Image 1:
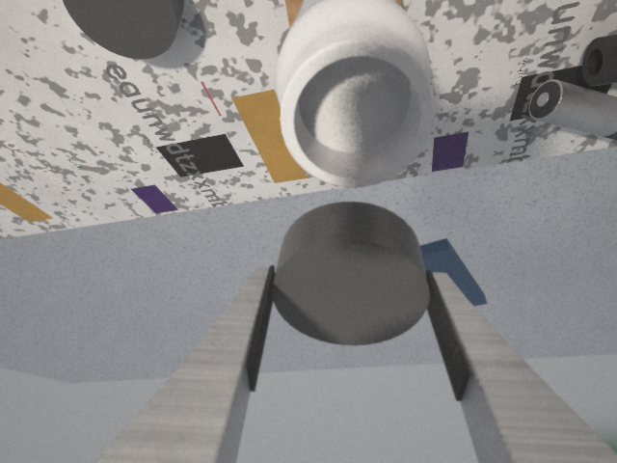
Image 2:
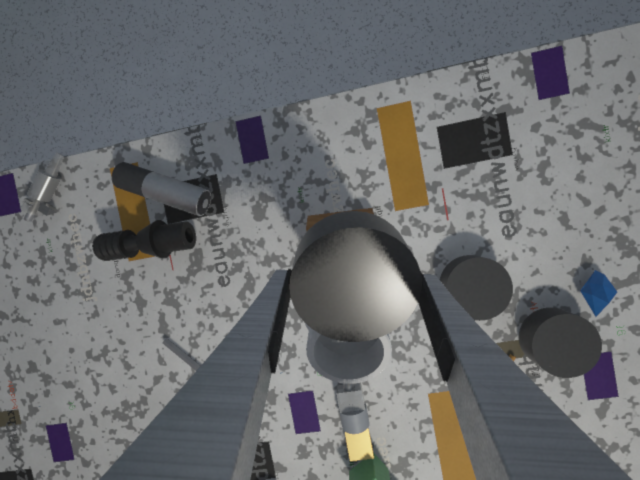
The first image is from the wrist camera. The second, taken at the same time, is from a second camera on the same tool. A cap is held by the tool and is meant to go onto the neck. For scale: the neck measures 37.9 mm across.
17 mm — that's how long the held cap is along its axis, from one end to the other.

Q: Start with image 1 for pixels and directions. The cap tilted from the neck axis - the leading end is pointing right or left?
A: Right
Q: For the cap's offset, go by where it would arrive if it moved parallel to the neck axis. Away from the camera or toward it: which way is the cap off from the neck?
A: away
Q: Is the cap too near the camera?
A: No
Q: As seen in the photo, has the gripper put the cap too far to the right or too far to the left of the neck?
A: It has put it too far to the left.
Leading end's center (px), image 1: (349, 257)
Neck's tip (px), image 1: (356, 123)
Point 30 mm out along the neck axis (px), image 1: (364, 189)
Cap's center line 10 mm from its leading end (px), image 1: (349, 280)
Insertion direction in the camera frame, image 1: [0.05, -0.63, 0.78]
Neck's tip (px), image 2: (348, 353)
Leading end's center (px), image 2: (351, 265)
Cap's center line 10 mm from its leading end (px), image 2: (353, 278)
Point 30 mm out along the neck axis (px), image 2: (351, 414)
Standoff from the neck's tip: 1.2 mm
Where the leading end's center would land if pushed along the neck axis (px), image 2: (351, 264)
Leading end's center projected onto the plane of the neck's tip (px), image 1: (349, 255)
